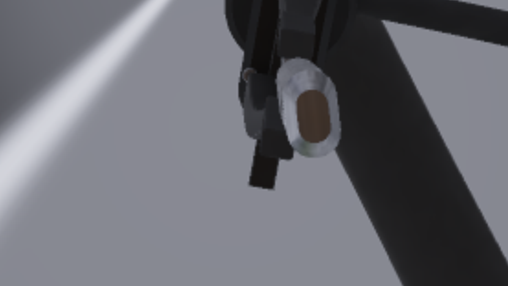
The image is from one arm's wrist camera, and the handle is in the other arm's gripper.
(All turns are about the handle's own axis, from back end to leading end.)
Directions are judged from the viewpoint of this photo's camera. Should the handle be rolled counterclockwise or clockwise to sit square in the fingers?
Clockwise
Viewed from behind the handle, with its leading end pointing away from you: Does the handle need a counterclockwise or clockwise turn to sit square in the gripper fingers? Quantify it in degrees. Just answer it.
Counterclockwise, 17 deg
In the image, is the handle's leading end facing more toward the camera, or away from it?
Toward
